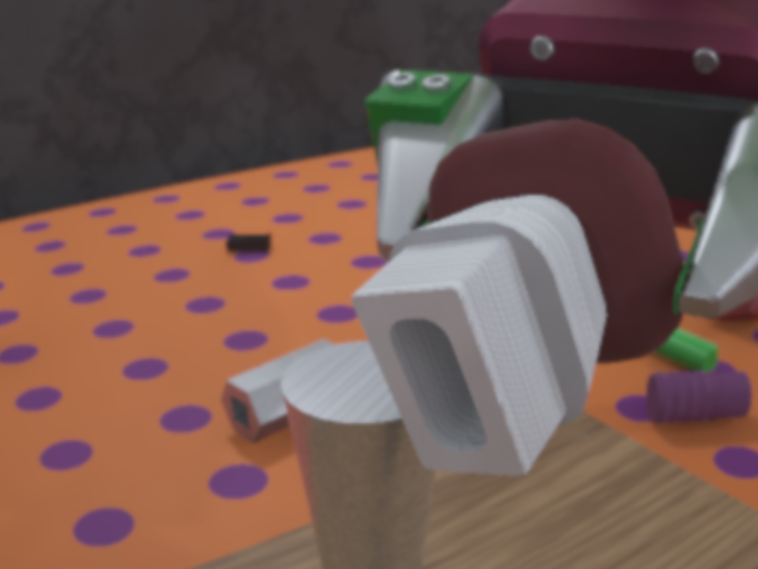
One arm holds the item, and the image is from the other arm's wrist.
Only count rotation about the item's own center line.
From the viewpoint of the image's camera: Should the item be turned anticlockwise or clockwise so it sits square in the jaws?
clockwise

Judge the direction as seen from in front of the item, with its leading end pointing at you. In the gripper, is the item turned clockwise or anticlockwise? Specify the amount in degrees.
17° anticlockwise
